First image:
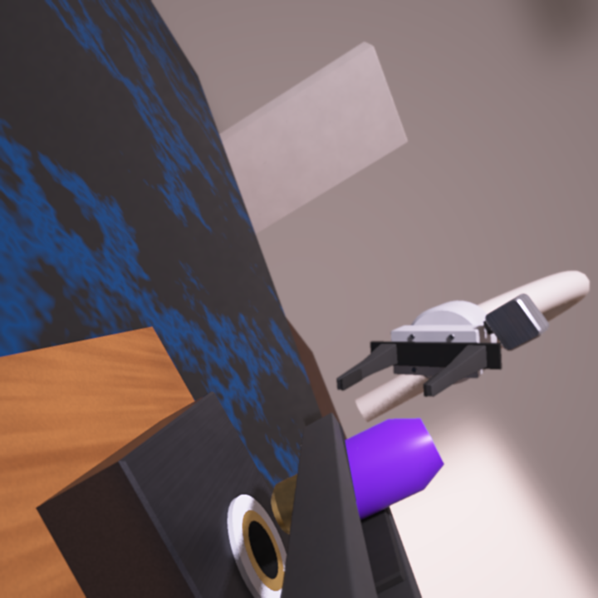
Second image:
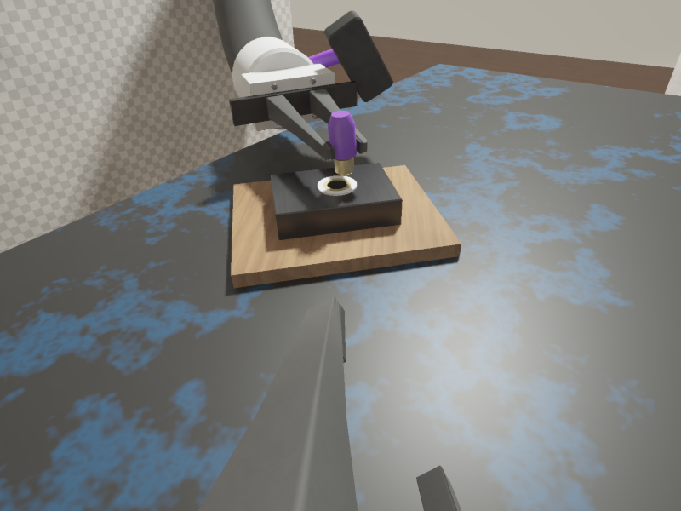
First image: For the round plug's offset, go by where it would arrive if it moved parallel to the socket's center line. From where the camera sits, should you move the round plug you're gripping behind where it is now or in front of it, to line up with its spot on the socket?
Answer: Behind

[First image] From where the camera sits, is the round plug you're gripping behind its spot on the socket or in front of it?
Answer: In front

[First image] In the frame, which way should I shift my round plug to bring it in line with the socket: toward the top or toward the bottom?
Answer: bottom

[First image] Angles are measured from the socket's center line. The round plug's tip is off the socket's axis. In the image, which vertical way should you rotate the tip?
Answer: Down
